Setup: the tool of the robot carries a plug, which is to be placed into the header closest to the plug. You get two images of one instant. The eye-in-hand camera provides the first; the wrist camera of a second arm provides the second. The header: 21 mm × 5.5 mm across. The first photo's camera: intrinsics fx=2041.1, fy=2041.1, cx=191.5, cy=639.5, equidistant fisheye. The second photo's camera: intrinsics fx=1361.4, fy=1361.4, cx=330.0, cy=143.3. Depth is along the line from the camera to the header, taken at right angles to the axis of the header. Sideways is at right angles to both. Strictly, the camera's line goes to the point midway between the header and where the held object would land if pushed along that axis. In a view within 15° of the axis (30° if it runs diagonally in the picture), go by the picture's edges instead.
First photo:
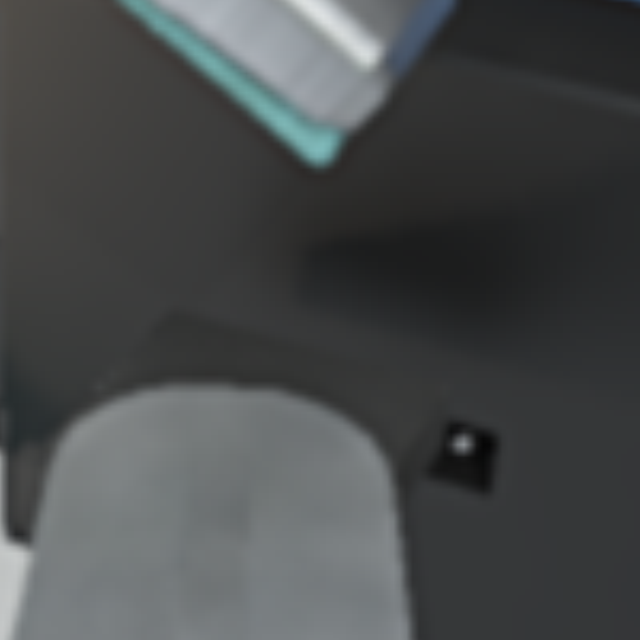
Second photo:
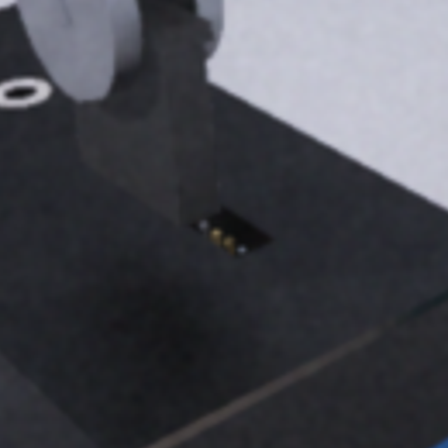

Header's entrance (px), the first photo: [360, 425]
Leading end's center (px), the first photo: [306, 374]
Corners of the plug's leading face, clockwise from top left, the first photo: [171, 306], [452, 382], [444, 445], [169, 368]
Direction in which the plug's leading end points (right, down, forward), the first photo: [0.42, -0.57, 0.71]
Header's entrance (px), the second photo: [202, 212]
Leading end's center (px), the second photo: [148, 187]
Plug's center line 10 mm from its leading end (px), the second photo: [139, 103]
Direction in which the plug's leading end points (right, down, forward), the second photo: [0.04, 0.89, 0.45]
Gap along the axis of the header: 7 mm
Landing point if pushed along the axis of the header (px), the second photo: [154, 242]
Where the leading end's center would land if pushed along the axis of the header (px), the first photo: [346, 328]

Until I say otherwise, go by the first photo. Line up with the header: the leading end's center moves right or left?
Right

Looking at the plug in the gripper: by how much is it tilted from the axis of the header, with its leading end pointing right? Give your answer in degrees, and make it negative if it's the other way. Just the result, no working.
-1

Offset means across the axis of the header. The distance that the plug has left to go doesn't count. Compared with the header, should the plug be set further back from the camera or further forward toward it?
Further back

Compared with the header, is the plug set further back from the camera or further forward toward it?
Further forward

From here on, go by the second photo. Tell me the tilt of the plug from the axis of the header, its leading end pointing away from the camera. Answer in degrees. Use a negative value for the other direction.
-1
